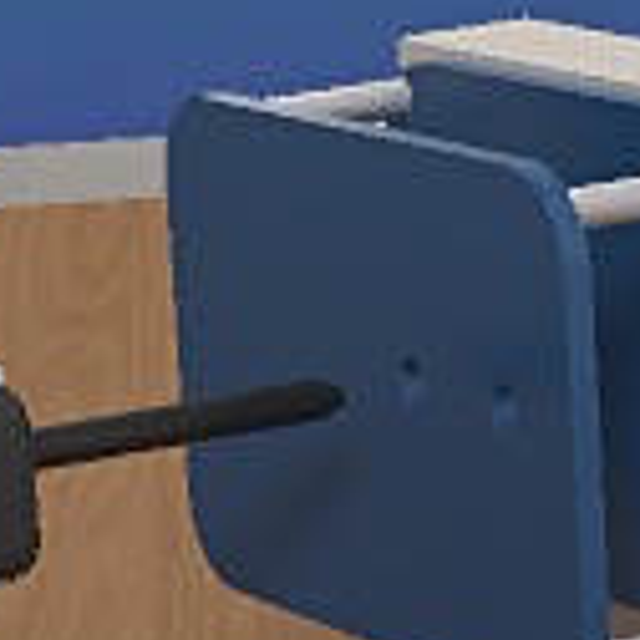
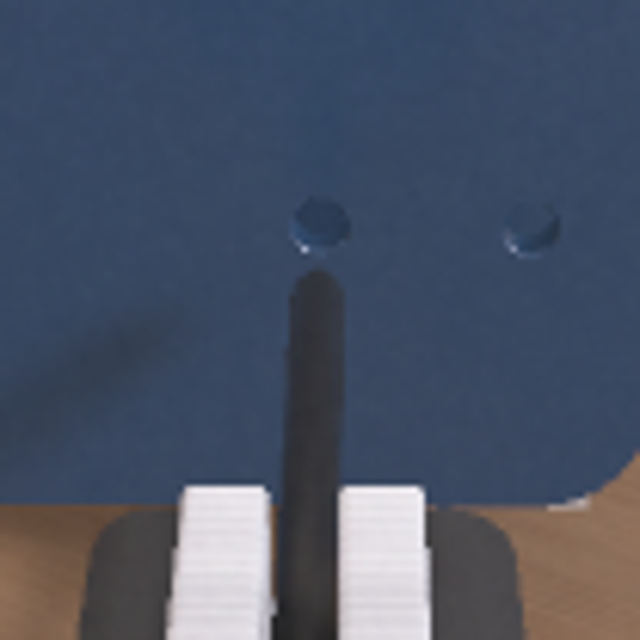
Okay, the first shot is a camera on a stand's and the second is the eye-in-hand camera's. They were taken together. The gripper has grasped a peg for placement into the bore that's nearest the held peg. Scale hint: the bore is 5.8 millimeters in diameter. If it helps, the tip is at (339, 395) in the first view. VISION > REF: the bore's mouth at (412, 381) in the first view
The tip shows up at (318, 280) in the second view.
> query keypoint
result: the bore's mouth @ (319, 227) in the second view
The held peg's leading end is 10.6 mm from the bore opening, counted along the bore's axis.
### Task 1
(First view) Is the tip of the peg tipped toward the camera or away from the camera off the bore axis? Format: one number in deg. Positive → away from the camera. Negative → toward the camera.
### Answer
0

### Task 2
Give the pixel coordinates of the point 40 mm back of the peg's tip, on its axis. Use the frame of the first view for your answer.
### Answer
(55, 446)

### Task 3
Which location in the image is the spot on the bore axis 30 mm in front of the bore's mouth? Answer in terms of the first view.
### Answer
(203, 420)

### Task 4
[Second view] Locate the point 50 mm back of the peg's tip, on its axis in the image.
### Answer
(306, 608)

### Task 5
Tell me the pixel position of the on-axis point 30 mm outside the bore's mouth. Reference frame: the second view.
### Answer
(314, 389)

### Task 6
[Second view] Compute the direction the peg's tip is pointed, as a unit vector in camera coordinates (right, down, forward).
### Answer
[-0.02, -0.70, 0.71]

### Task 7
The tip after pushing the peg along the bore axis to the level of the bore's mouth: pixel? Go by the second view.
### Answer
(319, 227)

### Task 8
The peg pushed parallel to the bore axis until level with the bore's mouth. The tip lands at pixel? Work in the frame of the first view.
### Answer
(412, 382)
